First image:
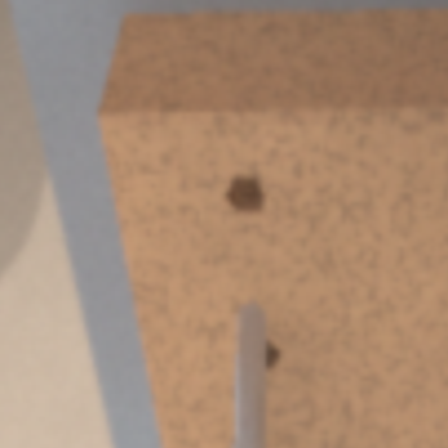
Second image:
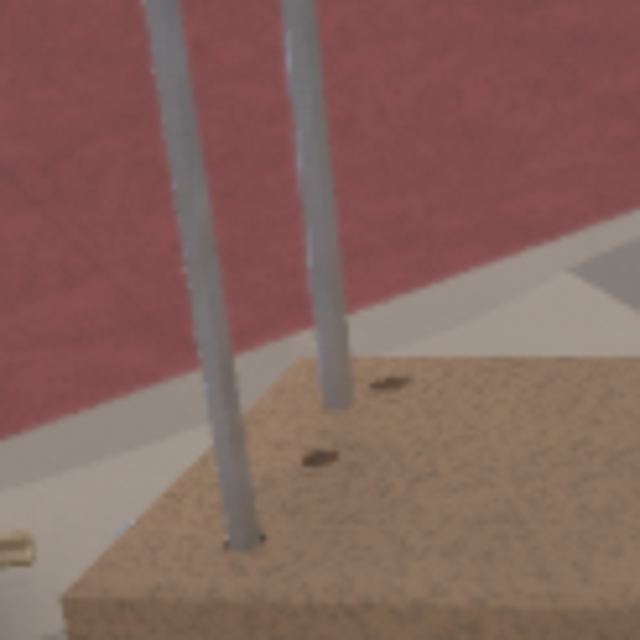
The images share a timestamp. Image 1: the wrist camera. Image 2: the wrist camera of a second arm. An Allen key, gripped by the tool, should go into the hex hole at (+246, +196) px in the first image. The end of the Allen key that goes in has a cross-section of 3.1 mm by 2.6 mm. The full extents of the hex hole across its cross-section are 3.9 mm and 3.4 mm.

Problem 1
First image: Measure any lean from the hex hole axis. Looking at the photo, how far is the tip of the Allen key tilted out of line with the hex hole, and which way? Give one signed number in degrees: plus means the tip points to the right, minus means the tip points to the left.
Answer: -2°
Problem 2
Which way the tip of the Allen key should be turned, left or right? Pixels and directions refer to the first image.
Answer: It should be turned to the right.
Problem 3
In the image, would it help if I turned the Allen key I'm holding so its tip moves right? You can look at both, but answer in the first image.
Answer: Yes
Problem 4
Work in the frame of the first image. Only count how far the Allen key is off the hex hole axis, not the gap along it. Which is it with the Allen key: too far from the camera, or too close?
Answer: Too far from the camera, 11 mm.
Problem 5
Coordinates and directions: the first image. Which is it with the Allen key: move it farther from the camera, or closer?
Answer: Move it closer to the camera, 11 mm.
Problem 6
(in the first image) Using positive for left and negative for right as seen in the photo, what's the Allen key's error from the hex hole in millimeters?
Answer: -2 mm
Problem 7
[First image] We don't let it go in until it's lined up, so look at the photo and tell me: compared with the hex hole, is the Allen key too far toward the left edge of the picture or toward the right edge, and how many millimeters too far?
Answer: Toward the right edge, 2 mm
